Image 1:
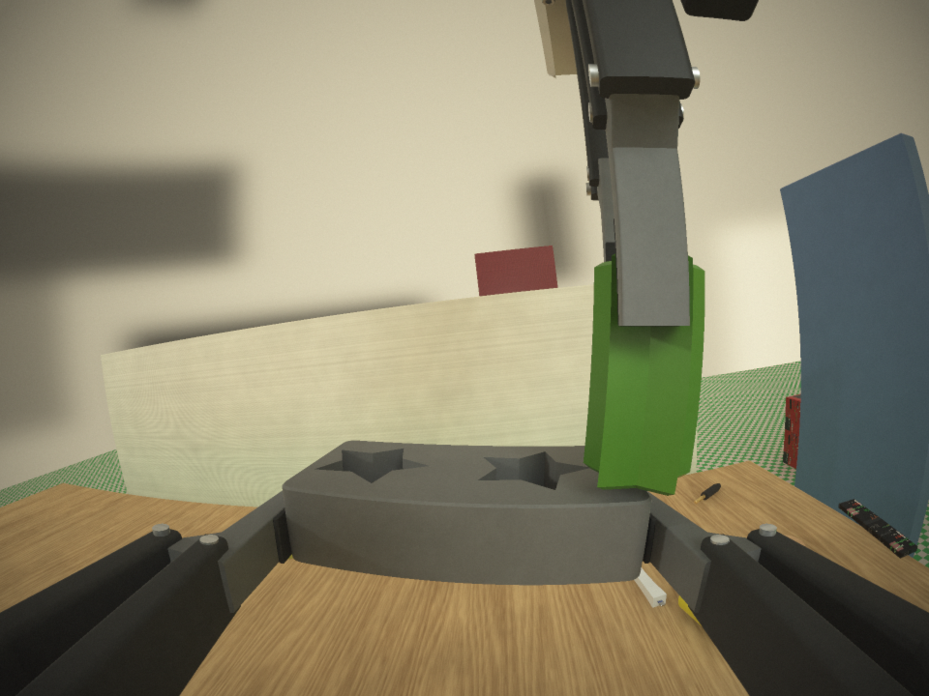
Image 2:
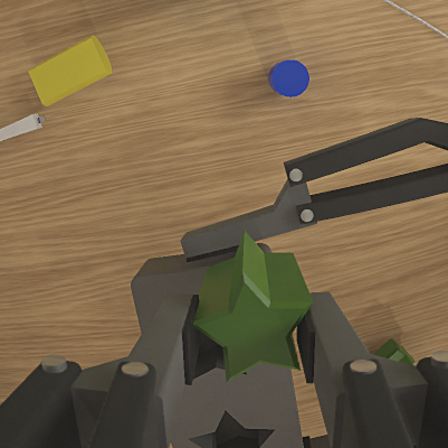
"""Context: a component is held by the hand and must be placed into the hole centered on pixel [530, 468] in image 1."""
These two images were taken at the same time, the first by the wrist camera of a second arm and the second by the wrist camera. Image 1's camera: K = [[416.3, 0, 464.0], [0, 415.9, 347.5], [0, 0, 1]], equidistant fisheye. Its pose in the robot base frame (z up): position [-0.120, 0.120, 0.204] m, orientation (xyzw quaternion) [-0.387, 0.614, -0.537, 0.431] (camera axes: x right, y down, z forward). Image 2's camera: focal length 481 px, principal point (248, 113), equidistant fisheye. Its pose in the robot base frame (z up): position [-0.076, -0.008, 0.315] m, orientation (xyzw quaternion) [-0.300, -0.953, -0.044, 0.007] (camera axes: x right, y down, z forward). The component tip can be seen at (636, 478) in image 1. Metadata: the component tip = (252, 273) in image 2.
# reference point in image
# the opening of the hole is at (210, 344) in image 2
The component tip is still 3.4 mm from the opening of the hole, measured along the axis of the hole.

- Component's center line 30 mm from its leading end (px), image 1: (647, 361)
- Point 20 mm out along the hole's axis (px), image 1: (532, 402)
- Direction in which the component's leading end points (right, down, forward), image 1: [-0.03, 1.00, 0.05]
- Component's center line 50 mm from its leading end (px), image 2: (254, 326)
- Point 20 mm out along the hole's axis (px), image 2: (206, 370)
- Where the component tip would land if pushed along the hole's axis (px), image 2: (252, 270)
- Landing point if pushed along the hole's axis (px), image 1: (634, 490)
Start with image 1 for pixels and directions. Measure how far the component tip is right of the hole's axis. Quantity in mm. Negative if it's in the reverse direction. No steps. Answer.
+29
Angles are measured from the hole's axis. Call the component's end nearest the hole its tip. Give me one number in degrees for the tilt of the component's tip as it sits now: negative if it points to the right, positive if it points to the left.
+2°
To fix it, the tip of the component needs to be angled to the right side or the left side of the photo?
It needs to be angled to the right side.
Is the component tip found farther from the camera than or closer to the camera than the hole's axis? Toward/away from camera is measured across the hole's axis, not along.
Closer
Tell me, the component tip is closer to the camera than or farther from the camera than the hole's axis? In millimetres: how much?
Closer, 15 mm
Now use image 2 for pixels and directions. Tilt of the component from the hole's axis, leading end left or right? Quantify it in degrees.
0°
